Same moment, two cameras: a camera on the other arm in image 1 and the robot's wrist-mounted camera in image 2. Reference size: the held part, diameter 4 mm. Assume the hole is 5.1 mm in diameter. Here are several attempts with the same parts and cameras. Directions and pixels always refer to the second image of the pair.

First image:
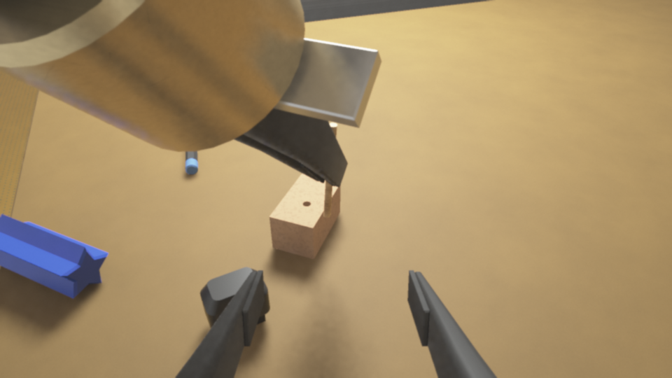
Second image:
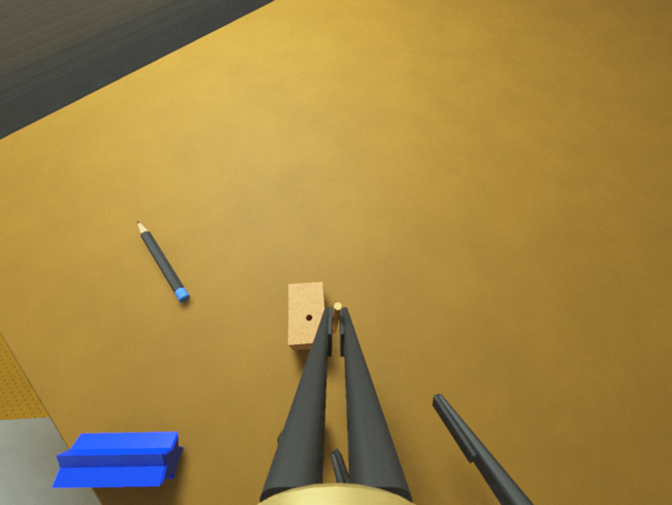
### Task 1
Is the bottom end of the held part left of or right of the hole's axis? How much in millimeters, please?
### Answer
19.0 mm right

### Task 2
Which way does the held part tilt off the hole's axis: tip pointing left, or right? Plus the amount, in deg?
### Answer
2.8 degrees left

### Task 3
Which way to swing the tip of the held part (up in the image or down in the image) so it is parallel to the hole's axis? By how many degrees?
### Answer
1.2 degrees up

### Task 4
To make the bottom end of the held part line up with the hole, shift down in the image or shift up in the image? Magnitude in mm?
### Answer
11.5 mm up

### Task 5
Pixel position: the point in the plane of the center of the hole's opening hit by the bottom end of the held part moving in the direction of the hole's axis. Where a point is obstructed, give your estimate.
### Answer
(334, 333)

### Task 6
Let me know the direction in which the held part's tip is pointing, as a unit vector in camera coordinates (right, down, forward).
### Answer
[-0.04, 0.48, 0.88]

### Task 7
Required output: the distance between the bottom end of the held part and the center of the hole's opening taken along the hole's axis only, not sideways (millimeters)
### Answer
6.6

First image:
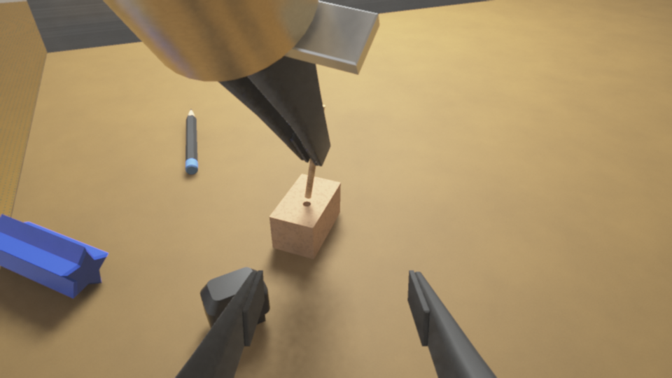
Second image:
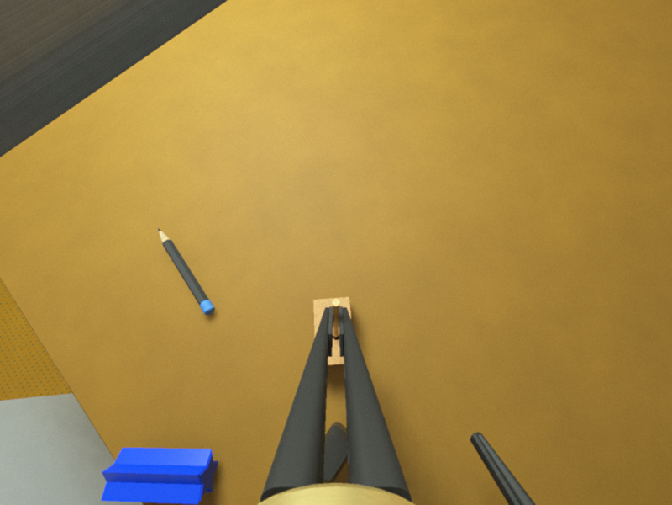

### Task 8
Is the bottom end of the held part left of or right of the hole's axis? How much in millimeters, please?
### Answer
0.1 mm right

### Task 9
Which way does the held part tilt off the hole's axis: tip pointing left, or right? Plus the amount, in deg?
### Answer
4.4 degrees left

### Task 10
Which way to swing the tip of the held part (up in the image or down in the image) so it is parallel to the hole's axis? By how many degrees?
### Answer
11.1 degrees up

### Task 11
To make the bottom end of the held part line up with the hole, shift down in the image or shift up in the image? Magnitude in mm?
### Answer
1.5 mm down

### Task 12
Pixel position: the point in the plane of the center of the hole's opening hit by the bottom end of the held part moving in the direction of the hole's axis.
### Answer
(336, 334)

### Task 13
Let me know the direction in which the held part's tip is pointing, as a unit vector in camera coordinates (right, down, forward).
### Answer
[0.00, 0.54, 0.84]

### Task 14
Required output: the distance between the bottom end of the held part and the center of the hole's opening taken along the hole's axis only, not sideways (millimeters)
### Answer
4.3

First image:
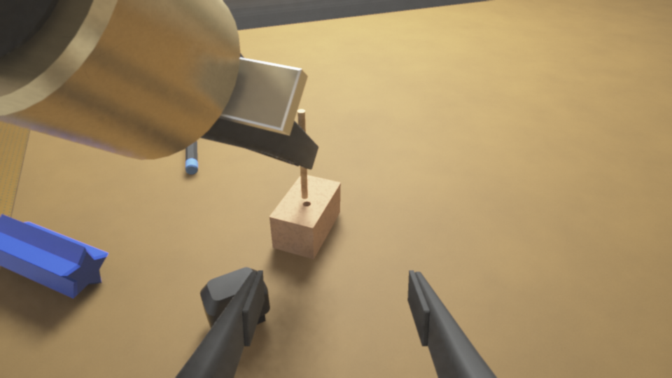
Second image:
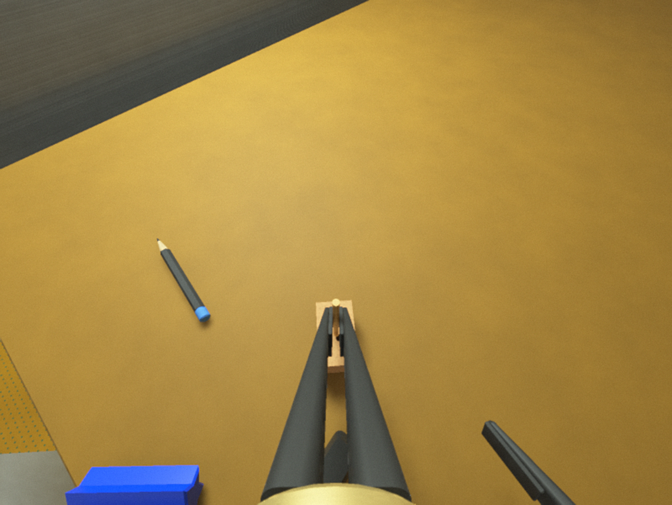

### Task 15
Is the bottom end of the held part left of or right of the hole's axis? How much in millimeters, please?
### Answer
2.4 mm left

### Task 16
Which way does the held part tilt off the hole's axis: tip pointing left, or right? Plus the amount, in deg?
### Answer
0.0 degrees

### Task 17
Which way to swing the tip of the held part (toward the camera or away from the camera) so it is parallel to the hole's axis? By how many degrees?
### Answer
0.0 degrees

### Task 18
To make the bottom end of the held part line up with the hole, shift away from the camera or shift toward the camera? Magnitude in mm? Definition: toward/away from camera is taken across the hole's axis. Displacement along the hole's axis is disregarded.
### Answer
2.0 mm toward

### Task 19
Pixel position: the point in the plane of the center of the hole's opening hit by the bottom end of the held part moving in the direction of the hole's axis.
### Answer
(336, 335)

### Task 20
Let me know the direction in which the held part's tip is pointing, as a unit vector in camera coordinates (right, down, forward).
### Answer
[0.00, 0.54, 0.84]

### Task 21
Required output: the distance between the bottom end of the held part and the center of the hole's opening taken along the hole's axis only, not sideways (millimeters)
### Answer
3.0

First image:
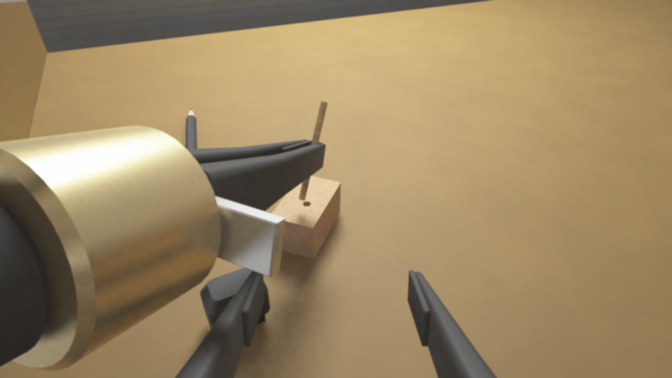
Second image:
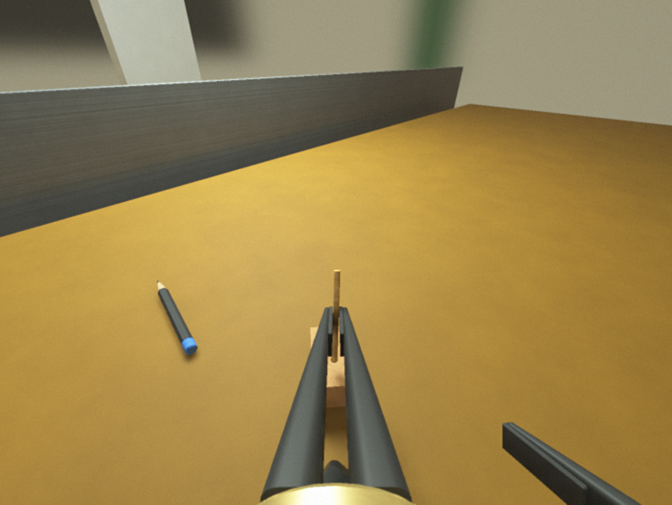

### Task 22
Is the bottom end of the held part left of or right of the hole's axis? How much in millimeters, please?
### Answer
0.3 mm right

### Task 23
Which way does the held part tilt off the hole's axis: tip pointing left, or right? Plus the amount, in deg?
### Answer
0.6 degrees left

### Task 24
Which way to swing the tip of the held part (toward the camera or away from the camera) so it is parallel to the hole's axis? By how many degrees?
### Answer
30.2 degrees away

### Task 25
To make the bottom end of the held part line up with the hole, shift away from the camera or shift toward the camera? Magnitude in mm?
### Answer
6.1 mm away

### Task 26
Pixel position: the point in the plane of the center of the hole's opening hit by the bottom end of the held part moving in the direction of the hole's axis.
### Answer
(334, 367)

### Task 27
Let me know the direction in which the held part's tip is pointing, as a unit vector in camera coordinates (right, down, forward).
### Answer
[-0.03, 1.00, 0.08]

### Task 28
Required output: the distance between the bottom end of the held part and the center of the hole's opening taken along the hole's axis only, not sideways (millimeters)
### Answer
7.9

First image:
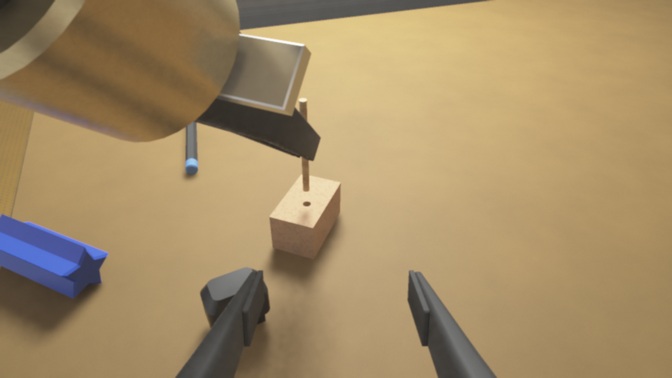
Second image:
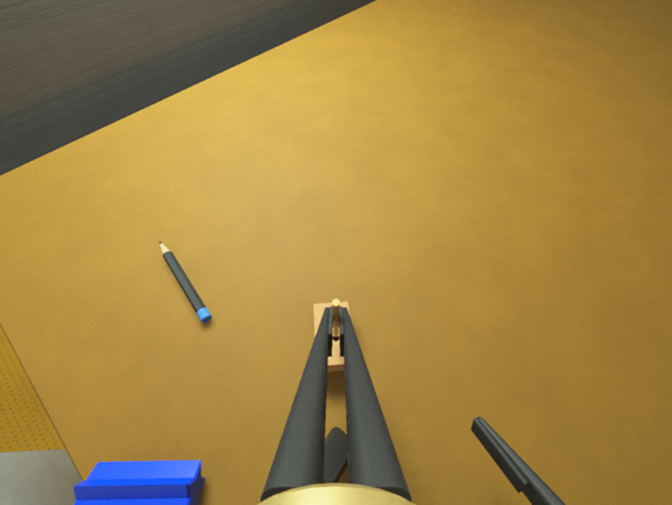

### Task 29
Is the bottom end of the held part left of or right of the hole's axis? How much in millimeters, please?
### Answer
0.0 mm

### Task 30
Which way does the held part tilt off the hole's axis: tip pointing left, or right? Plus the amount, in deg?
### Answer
0.0 degrees

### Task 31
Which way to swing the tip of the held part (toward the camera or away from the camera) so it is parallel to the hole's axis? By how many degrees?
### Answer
0.0 degrees

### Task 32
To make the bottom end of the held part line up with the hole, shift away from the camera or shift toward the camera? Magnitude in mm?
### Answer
0.0 mm

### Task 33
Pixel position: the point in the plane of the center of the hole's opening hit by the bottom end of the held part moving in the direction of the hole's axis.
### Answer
(336, 338)

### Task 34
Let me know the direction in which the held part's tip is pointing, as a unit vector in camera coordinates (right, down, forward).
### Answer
[0.00, 0.54, 0.84]

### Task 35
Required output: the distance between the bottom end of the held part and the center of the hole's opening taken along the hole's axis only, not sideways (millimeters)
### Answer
10.7
